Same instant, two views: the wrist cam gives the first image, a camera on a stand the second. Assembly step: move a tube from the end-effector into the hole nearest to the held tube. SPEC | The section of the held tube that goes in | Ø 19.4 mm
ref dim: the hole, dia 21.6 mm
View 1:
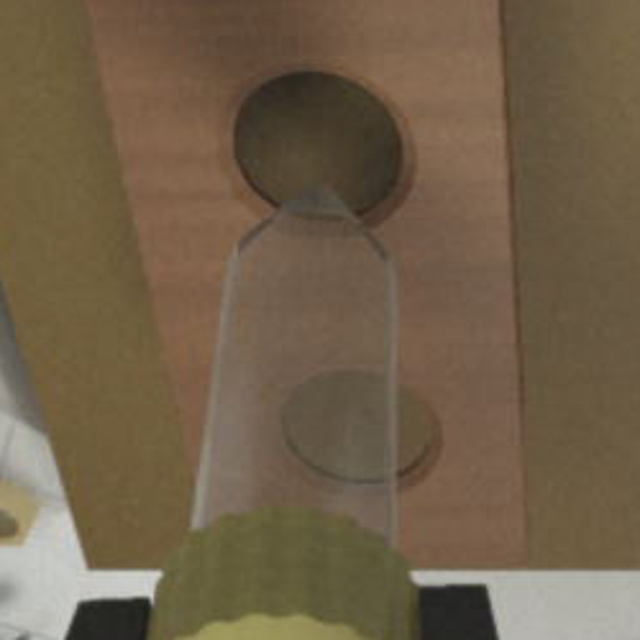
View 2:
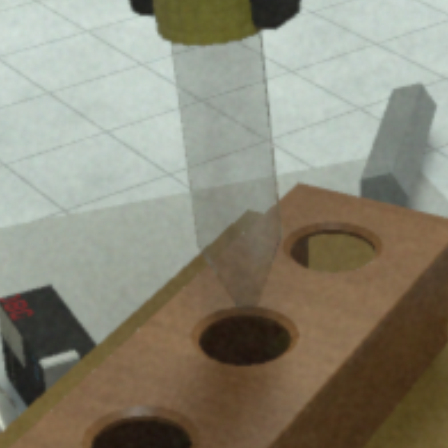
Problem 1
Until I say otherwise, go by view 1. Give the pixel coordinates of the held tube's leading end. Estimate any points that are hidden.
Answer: (317, 200)
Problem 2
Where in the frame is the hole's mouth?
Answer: (316, 154)
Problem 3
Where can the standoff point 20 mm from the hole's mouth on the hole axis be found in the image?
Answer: (293, 243)
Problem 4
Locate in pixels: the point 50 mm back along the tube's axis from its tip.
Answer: (298, 470)
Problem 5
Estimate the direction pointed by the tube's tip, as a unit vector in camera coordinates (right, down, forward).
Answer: [-0.03, -0.65, 0.76]
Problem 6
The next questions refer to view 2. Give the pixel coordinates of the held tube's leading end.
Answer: (247, 305)
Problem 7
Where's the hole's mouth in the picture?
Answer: (244, 335)
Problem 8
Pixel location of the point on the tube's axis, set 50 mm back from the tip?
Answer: (224, 105)
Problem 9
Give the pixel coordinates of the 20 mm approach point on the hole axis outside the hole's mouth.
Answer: (242, 261)
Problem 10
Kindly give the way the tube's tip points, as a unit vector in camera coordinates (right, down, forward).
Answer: [0.11, 0.84, 0.54]
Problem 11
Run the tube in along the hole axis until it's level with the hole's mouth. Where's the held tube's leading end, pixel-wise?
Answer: (248, 329)
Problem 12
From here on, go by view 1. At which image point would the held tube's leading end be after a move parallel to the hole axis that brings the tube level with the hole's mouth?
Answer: (324, 172)
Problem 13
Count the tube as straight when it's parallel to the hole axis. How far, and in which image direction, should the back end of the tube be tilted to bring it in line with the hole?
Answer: 5° to the left
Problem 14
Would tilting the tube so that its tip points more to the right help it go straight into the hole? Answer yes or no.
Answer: yes
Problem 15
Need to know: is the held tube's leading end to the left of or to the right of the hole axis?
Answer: Right
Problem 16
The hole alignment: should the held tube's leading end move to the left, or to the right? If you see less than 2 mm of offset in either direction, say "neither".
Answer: neither
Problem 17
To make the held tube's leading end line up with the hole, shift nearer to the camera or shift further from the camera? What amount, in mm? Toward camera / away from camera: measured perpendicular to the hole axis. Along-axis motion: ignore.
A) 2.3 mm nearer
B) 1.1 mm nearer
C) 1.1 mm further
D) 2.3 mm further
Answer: A
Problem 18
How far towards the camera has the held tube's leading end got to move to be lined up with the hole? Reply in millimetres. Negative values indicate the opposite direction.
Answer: 2.3
